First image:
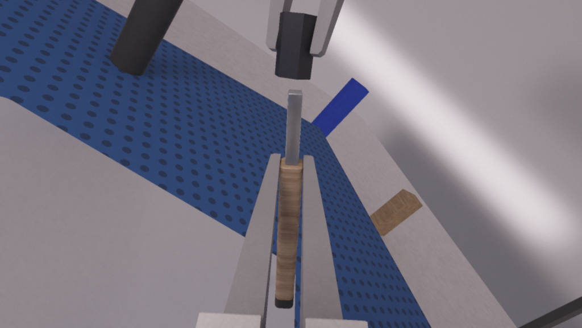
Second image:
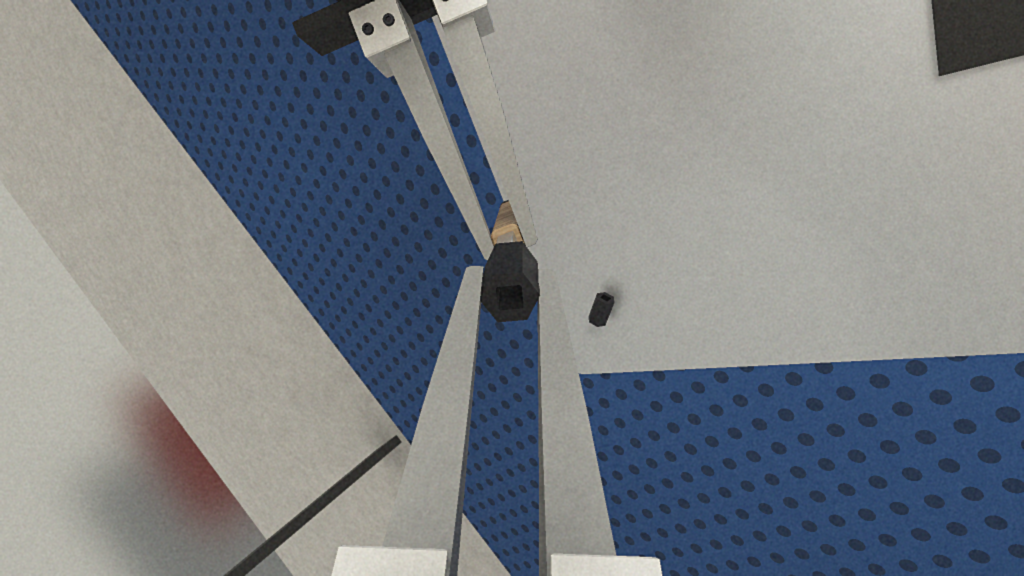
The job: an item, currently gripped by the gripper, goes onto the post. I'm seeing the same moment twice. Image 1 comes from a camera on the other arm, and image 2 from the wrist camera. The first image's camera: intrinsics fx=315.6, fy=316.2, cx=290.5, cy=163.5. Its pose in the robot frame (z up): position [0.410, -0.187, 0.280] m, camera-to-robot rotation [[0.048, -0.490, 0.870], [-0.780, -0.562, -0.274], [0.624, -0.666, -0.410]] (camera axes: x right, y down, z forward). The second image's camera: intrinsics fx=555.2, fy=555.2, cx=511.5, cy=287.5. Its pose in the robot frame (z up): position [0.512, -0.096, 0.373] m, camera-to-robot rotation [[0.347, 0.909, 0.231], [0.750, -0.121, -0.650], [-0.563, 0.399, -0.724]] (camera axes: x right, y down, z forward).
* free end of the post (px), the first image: (295, 91)
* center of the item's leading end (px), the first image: (292, 77)
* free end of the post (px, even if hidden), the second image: (505, 260)
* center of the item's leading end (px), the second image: (511, 263)
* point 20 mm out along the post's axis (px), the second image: (504, 275)
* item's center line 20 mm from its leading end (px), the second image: (510, 291)
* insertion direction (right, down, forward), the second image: [0.01, -0.25, 0.97]
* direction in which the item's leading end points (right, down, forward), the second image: [0.01, -0.41, 0.91]
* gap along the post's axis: 6 mm
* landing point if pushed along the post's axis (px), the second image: (511, 259)
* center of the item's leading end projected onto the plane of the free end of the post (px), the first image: (291, 91)
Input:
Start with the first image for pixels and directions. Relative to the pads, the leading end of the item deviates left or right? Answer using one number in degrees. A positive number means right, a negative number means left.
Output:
0
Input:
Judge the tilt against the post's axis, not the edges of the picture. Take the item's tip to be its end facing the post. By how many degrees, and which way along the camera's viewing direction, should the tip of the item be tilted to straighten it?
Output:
9° away from the camera
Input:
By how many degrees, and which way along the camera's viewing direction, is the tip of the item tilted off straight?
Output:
9° toward the camera
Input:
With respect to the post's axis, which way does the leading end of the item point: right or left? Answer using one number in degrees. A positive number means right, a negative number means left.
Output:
-3
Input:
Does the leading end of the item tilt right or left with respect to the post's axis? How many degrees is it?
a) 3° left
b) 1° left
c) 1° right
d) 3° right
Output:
a
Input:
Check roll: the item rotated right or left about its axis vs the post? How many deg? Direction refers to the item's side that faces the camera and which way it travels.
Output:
left, 16°
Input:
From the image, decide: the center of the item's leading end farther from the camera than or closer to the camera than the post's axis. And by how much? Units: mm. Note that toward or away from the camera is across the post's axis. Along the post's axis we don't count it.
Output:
0 mm
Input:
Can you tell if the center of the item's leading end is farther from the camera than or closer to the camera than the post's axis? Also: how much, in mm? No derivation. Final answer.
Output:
0 mm
